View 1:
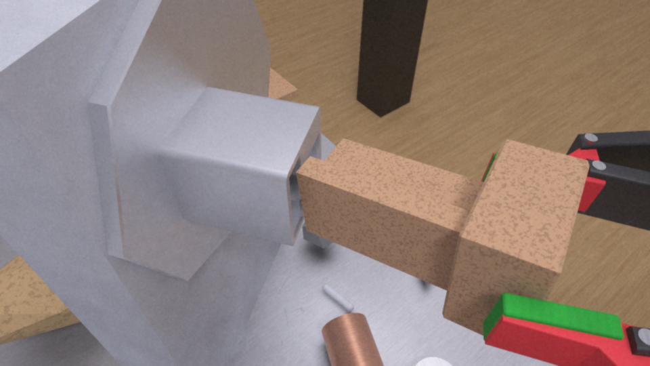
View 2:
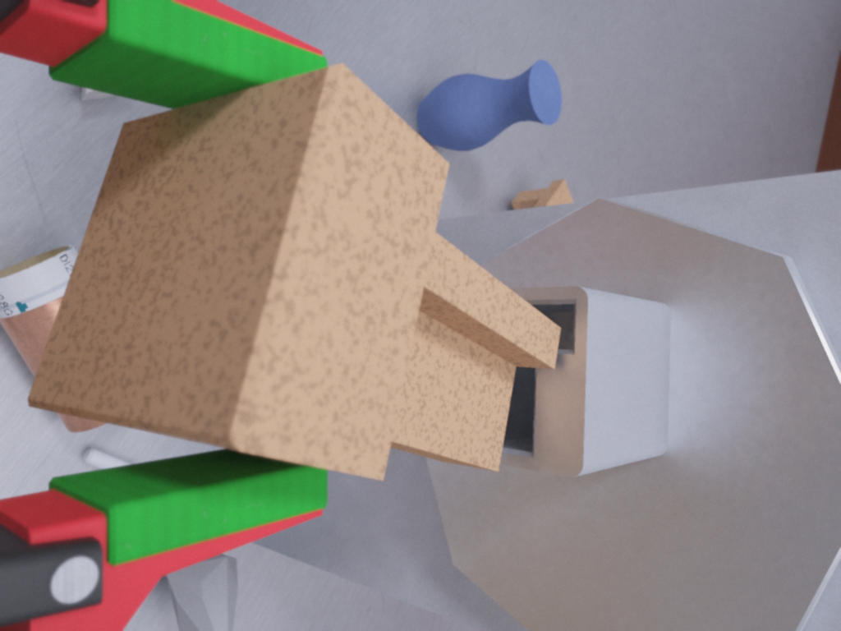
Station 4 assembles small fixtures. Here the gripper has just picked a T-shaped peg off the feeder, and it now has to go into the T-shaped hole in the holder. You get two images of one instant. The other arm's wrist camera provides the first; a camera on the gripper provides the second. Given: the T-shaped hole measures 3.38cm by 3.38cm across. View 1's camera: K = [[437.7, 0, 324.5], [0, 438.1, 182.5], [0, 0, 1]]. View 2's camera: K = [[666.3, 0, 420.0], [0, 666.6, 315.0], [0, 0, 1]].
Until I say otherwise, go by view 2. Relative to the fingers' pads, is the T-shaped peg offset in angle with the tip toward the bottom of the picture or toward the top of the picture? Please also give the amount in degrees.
18 degrees down
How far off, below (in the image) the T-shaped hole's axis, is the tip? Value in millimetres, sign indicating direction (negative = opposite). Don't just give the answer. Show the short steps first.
Tip at [483, 394], T-shaped hole at [505, 376]
Gap along the axis ≈ 5.9 mm
Pushed straight in, it lands at [497, 393]
Its miss has a component of 17.4 px toward the bottom of the picture
Scale that way ≈ 4.26 px/mm
Offset = 17.4 / 4.26 = 4.1 mm
Answer: +4.1
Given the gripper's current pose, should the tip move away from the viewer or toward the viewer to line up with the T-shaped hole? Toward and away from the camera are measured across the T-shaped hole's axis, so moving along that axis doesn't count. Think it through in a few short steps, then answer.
View 2: tip at [483, 394], T-shaped hole at [505, 376]
View 1: tip at [323, 176], T-shaped hole at [306, 177]
Let g be the gap along the axis, d the offset away from view 2's camera, and s the offset downward in view 2
s ≈ 4.1 mm
In view 2 it looks 5.1 mm out along the axis: 0.56 g + 0.83 d - 0.02 s = 5.1
In view 1 it looks 6.7 mm out along the axis: 0.97 g + 0.18 d + 0.13 s = 6.7
Solving: g = 5.9 mm, d = 2.2 mm
Answer: toward
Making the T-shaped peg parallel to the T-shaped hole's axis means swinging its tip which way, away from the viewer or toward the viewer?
toward
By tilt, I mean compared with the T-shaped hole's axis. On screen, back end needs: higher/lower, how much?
Lower, 14°
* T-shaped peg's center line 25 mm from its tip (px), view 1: [380, 196]
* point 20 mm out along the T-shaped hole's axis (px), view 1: [355, 187]
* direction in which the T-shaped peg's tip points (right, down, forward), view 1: [-0.86, -0.31, 0.41]
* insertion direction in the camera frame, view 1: [-0.96, -0.20, 0.18]
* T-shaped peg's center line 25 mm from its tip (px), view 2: [423, 367]
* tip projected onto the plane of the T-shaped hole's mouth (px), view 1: [309, 173]
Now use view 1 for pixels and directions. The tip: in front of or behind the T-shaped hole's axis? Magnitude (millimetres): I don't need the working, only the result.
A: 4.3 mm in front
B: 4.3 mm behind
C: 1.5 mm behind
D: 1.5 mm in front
B
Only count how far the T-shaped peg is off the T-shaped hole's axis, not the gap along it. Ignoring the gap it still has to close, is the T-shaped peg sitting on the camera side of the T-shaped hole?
No
